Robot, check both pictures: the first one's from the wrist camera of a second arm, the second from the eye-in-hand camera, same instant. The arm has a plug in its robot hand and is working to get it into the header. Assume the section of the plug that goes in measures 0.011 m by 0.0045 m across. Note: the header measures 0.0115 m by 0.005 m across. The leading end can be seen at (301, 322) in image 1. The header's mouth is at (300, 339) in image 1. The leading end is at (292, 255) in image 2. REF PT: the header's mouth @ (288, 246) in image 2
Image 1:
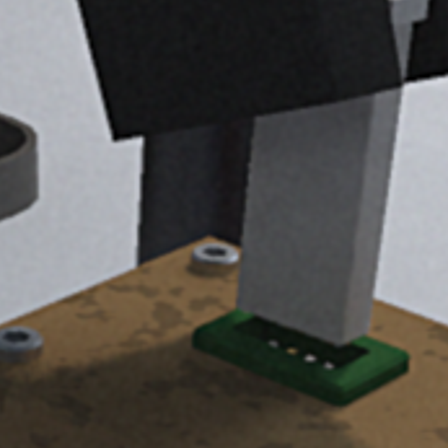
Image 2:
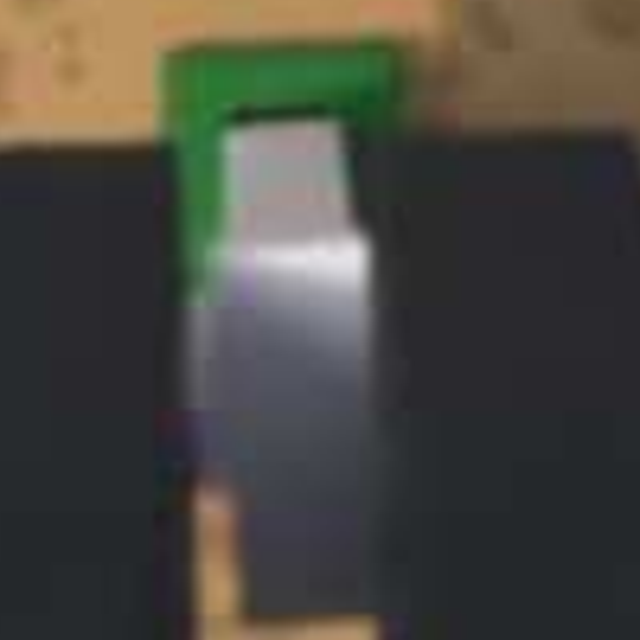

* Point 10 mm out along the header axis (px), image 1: (307, 228)
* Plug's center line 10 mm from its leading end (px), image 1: (315, 207)
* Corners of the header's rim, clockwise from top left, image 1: (229, 327), (266, 309), (373, 351), (336, 370)
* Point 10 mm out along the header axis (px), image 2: (313, 301)
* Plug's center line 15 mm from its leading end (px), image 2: (296, 341)
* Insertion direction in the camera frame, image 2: [-0.09, -0.13, 0.99]
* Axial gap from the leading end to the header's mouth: 1.6 mm
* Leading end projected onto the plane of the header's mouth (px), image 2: (289, 247)
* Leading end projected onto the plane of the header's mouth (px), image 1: (300, 339)
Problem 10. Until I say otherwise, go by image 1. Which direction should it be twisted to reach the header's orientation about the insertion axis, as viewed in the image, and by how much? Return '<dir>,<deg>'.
clockwise,3
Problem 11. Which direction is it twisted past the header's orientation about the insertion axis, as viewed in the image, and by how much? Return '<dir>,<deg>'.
counterclockwise,3
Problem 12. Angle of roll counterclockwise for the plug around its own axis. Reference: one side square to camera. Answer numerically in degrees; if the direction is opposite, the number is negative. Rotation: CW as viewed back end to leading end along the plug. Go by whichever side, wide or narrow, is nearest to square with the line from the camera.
-32
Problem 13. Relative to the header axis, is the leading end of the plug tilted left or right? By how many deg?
3 deg left
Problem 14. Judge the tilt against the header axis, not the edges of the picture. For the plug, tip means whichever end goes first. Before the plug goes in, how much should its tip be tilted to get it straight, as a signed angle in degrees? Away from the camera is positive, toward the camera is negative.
+4°
